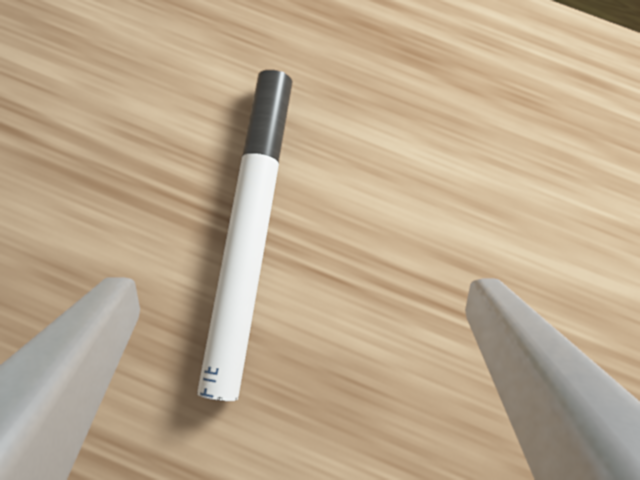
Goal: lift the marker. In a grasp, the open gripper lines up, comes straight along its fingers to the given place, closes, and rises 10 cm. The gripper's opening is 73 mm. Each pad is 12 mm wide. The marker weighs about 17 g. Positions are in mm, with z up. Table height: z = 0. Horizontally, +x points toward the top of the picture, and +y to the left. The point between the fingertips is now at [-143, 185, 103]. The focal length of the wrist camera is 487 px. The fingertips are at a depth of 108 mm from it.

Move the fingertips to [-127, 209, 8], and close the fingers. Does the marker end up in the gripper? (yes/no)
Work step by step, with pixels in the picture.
Open fingertips: [159, 276] and [335, 277]
Their height above the table: 8 mm
Way in: clear.
The fingers overlap it by 15 mm from their tips.
Width at the pads: 15 mm
Once gripped, the pads press on it about 5° from head-on.
Weight: about 17 g
Center of mass: [248, 226]
The pads can hold that.
Answer: yes
